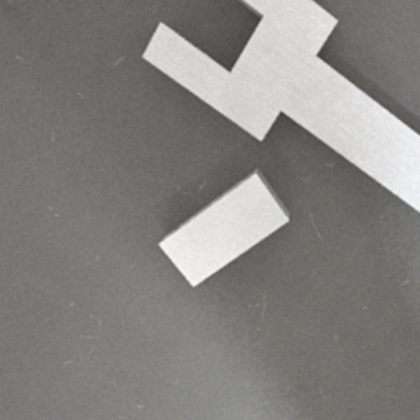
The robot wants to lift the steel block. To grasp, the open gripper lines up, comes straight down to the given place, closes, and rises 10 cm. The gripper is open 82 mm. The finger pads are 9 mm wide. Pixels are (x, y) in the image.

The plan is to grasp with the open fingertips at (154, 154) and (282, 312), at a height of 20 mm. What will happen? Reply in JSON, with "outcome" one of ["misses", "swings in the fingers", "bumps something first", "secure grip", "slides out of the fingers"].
{"outcome": "misses"}
